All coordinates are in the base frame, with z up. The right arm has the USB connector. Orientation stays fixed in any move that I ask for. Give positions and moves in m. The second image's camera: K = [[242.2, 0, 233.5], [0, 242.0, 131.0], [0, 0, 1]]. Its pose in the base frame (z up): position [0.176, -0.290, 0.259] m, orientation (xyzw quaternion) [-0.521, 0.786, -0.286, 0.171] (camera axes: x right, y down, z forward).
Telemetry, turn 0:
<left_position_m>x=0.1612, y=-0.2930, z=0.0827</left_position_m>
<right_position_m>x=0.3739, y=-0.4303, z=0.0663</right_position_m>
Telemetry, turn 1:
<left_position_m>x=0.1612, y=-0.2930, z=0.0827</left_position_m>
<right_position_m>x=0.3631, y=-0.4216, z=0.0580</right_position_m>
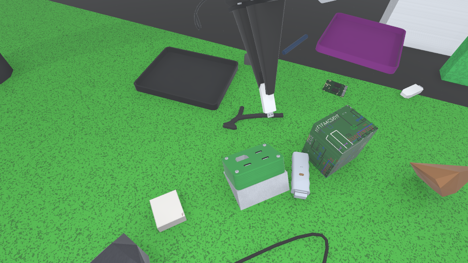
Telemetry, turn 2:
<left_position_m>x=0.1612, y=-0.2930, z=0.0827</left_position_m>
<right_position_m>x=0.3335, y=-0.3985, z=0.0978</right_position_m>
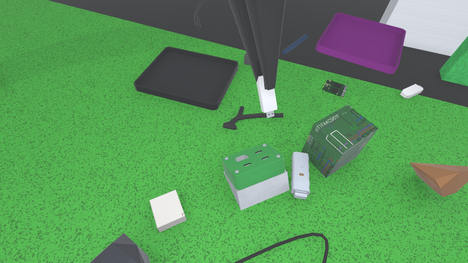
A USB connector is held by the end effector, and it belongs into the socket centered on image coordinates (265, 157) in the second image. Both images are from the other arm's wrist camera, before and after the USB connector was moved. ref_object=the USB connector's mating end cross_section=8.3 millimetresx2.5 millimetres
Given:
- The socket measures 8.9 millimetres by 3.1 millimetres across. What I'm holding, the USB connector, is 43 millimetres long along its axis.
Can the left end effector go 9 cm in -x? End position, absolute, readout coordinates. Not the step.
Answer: x=0.0712, y=-0.2930, z=0.0827

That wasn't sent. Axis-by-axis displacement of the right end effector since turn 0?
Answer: x=-0.0404, y=0.0318, z=0.0315
